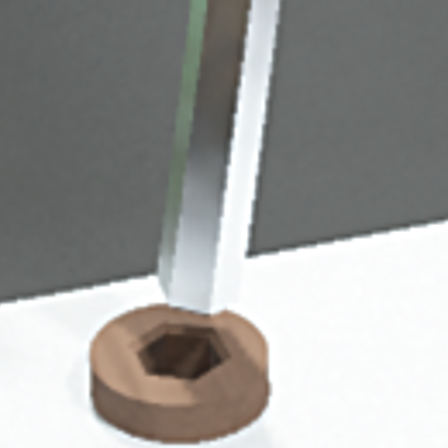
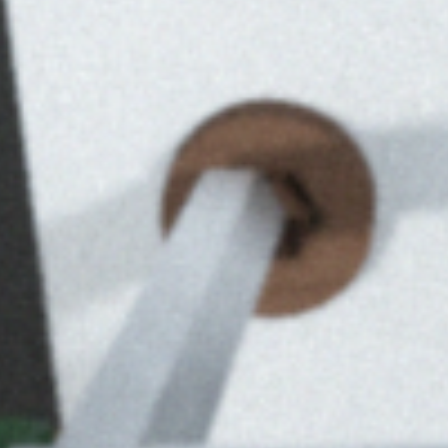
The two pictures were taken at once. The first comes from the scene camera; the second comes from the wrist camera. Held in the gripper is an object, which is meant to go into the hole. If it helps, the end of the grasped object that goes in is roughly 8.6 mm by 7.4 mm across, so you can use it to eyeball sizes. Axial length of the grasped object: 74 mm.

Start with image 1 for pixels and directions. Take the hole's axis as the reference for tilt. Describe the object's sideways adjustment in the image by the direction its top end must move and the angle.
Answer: Left, 9°

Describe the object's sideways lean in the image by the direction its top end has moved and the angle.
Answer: Right, 9°

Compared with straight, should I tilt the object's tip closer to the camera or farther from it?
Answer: Farther from the camera.

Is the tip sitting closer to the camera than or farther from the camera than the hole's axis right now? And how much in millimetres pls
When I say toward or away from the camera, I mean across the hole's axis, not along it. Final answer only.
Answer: Farther, 2.7 mm

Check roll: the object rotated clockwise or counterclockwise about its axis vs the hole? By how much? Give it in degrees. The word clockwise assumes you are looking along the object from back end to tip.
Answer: 0°
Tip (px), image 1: (196, 296)
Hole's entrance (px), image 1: (178, 351)
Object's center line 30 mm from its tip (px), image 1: (231, 31)
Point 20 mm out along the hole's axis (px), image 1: (170, 180)
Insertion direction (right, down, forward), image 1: [0.08, 0.92, 0.38]
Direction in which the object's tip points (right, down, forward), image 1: [-0.07, 0.93, 0.35]
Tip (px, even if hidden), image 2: (235, 213)
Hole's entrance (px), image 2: (266, 221)
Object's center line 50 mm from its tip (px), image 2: (148, 407)
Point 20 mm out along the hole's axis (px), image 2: (246, 322)
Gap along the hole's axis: 4.7 mm
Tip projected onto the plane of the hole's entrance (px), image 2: (240, 191)
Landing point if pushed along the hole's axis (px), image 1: (198, 335)

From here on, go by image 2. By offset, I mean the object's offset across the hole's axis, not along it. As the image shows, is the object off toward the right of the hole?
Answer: No

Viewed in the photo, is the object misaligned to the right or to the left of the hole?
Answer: Left

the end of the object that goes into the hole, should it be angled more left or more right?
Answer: left

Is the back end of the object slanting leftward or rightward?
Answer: It slants leftward.
